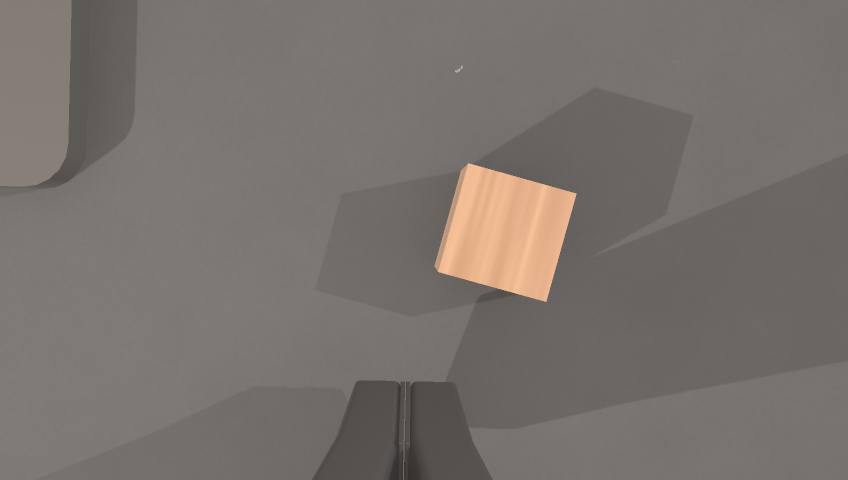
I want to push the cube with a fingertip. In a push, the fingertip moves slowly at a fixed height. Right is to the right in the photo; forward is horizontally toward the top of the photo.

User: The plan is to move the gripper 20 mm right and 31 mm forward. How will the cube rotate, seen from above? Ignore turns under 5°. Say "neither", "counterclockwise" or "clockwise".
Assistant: counterclockwise

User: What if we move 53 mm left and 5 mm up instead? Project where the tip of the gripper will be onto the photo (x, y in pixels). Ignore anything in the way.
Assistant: [121, 441]
